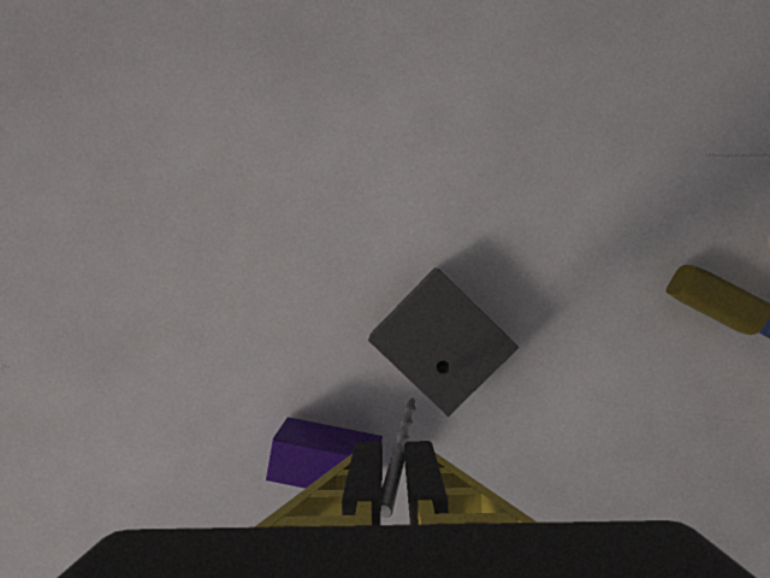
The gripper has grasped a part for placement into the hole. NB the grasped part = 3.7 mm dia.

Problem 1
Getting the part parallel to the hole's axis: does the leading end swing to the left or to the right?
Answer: Left
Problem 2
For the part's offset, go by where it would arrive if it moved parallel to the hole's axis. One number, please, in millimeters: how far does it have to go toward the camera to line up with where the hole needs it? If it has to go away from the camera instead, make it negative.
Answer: +6 mm
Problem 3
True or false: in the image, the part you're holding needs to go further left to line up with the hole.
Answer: False
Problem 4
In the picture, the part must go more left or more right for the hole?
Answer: More right
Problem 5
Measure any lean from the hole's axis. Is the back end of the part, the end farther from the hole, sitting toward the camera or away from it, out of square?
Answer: Away from it
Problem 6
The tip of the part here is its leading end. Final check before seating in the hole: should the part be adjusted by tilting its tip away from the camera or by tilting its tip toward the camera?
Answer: It should be adjusted by tilting its tip 2.5° away from the camera.
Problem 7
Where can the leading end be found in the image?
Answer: (412, 402)
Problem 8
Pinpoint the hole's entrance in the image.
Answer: (442, 367)
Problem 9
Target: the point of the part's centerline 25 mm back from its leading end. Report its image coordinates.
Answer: (402, 440)
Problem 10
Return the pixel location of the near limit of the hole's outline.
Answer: (441, 360)
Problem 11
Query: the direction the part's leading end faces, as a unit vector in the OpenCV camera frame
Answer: [0.18, -0.16, 0.97]
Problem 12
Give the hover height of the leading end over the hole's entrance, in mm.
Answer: 12 mm
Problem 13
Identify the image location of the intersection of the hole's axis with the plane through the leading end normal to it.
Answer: (446, 376)
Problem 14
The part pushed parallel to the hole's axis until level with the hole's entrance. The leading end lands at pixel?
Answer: (411, 391)
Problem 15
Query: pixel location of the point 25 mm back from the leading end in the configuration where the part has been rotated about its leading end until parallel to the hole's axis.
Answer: (415, 434)
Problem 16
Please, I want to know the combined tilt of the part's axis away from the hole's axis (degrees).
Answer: 10.0°
